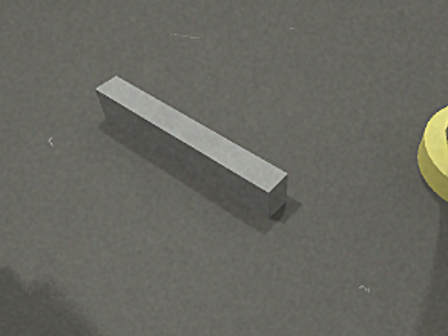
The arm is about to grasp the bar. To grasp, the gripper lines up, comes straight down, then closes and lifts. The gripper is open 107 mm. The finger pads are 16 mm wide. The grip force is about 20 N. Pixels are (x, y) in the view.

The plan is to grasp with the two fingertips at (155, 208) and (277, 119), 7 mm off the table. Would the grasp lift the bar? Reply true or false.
true
